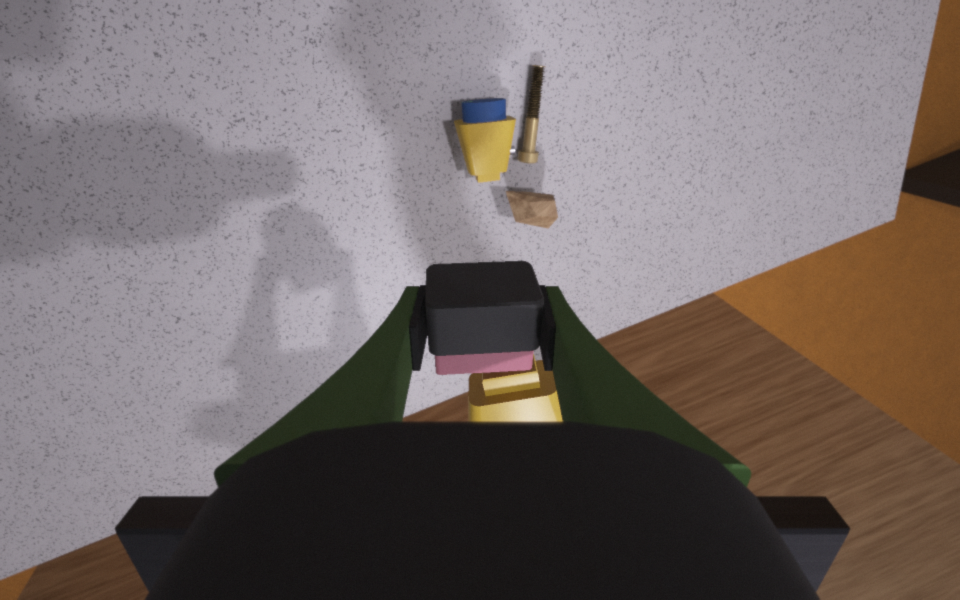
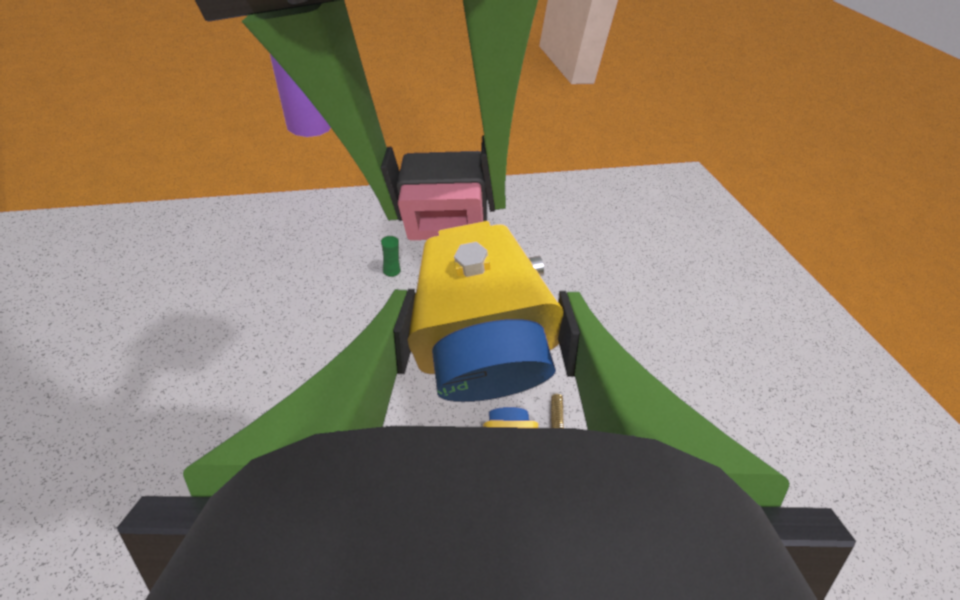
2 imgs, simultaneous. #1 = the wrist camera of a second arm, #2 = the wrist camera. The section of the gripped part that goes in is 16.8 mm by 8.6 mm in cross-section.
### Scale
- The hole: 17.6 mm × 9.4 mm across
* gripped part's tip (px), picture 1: [508, 366]
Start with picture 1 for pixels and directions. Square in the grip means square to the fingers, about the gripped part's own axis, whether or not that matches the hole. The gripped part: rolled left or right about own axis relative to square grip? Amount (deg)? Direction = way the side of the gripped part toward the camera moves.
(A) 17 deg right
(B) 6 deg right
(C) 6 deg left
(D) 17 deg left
C
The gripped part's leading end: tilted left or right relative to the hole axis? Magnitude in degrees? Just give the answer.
left, 11 deg
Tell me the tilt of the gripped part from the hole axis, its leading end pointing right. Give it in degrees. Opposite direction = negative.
-11
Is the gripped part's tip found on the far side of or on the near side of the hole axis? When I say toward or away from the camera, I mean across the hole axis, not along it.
far side
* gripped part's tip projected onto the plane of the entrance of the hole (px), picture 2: [466, 219]
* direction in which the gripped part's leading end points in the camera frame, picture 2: [-0.17, -0.76, 0.63]
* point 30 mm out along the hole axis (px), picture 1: [480, 420]
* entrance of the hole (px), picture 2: [442, 220]
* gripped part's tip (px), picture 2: [465, 234]
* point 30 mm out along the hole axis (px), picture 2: [435, 290]
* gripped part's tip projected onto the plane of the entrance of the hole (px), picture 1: [509, 348]
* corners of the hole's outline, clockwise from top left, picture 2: [414, 211], [466, 209], [468, 229], [418, 230]
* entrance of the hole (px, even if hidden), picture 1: [481, 350]
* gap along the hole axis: 6.9 mm
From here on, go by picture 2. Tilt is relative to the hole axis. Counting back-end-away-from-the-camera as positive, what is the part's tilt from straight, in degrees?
-3 degrees
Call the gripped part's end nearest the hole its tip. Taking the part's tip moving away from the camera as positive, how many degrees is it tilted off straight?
3°
